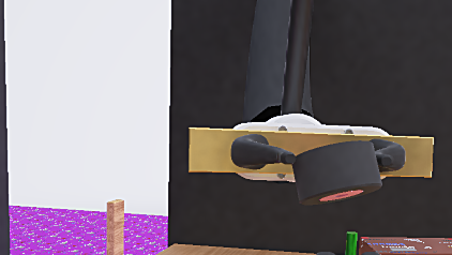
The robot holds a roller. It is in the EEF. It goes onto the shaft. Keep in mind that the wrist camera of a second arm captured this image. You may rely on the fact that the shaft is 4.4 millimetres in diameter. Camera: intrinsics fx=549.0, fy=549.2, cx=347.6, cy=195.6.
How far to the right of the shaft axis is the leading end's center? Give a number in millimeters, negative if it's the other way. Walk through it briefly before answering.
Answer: Leading end at (341, 195), shaft at (352, 232)
Gap along the axis ≈ 13.8 mm
Pushed straight on, it lands at (339, 227)
Its miss has a component of 12.7 px to the left
Scale that way ≈ 2.39 px/mm
Offset = 12.7 / 2.39 = 5.3 mm
Answer: -5.3

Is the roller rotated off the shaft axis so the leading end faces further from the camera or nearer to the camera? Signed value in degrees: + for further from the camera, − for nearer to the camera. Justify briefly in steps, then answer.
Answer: If it were straight, the roller would be seen about 82° from end-on
It's seen about 97° from end-on
Its upper end leans 97 - 82 = 15° further from the camera, so its leading end points nearer to the camera
Answer: -15

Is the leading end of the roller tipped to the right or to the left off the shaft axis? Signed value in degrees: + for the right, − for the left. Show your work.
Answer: Leading end at (341, 195)
10 mm back along its center line: (336, 172)
If it were straight, that would be at (342, 172)
The difference has a component of 6.2 px to the left
At about 2.36 px/mm, that's 6.2 / 2.36 = 2.6 mm
Its upper end leans asin(2.6 / 10) = 15° that way, so its leading end points to the right
Answer: 15

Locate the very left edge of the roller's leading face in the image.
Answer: (299, 204)

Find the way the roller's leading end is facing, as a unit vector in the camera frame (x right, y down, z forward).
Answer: [0.21, 0.97, -0.12]

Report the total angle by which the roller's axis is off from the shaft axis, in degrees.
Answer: 21
